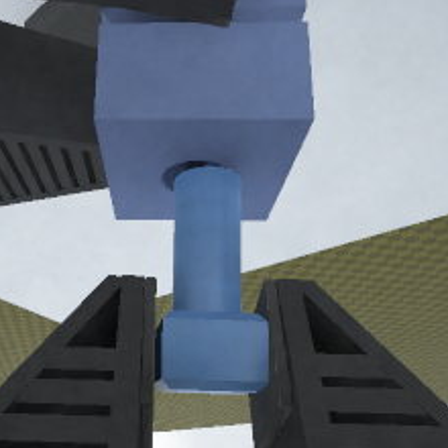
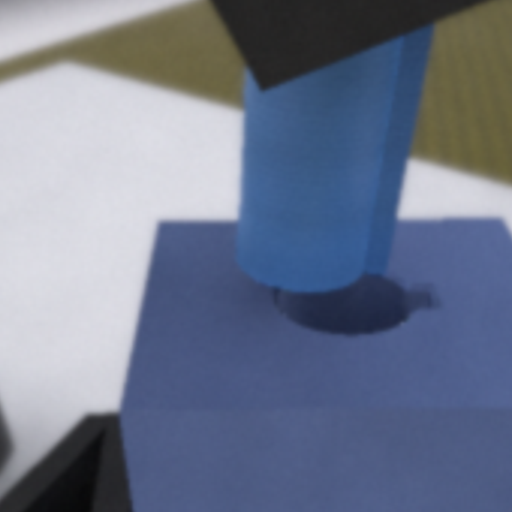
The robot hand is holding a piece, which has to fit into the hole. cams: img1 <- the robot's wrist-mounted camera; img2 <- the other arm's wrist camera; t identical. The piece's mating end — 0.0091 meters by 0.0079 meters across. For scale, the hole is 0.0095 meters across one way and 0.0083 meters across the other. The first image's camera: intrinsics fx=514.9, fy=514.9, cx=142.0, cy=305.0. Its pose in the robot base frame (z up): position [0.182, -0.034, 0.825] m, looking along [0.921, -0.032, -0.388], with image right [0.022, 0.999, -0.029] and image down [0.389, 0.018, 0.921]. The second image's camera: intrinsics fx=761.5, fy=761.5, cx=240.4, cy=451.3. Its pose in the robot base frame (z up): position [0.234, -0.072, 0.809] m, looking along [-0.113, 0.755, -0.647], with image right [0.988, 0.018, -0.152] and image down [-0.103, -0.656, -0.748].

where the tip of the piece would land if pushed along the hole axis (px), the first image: (207, 167)
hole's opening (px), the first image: (195, 179)
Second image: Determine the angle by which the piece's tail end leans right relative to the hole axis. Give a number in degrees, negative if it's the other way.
4
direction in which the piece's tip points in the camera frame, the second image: [-0.05, 0.75, 0.66]
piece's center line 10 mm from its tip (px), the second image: (319, 87)
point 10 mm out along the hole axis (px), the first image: (195, 254)
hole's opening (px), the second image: (344, 296)
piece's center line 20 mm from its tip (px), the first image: (206, 347)
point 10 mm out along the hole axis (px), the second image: (360, 127)
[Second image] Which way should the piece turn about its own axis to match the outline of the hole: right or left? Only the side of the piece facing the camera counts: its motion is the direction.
right
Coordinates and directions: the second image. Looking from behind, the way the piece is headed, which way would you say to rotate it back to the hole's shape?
Counterclockwise.
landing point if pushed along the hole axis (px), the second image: (298, 286)
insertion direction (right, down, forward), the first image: [0.03, -0.97, 0.25]
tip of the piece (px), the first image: (207, 180)
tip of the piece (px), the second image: (300, 261)
